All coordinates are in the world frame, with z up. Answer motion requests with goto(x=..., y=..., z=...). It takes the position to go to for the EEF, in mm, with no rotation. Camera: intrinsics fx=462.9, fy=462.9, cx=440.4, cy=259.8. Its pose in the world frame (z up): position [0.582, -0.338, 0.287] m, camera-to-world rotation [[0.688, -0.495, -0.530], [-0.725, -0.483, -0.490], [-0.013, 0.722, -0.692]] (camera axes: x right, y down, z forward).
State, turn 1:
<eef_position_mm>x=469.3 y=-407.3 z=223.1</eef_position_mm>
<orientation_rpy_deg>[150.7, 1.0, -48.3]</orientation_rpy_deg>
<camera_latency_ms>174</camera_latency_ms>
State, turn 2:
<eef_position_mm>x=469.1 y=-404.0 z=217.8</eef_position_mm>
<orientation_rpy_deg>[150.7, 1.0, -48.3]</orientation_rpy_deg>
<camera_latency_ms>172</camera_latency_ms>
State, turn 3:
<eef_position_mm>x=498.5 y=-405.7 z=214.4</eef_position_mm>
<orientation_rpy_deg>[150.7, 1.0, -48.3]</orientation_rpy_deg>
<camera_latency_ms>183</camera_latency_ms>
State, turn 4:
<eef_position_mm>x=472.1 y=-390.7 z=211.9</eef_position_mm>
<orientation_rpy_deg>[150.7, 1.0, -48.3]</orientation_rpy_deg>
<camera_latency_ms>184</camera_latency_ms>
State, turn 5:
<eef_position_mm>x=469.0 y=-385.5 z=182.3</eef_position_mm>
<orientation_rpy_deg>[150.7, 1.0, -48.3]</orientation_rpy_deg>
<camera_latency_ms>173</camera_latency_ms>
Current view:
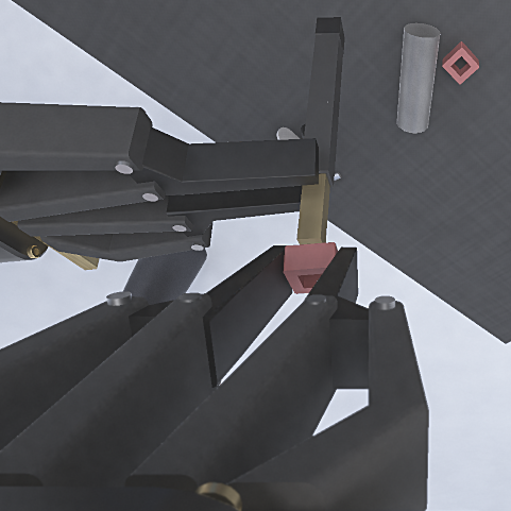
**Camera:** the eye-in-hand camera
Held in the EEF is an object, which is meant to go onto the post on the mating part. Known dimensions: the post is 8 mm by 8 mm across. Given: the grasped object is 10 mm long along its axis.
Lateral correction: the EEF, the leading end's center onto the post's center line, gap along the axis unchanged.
goto(x=466.5, y=-384.9, z=182.0)
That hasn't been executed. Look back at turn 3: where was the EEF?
x=498.5 y=-405.7 z=214.4
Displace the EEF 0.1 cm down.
goto(x=469.0, y=-385.5, z=181.3)
